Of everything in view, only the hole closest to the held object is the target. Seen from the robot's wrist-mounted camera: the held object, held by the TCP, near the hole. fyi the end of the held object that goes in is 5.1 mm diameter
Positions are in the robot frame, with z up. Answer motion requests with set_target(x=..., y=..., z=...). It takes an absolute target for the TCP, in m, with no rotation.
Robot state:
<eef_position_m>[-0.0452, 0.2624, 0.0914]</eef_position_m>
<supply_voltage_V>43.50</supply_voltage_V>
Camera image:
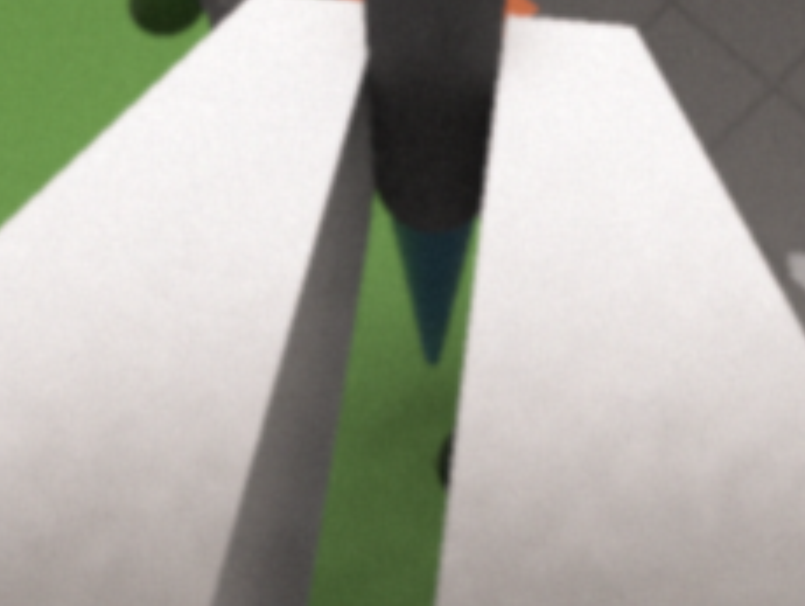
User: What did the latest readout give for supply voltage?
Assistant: 43.50 V
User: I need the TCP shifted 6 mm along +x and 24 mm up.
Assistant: set_target(x=-0.0392, y=0.2624, z=0.1154)
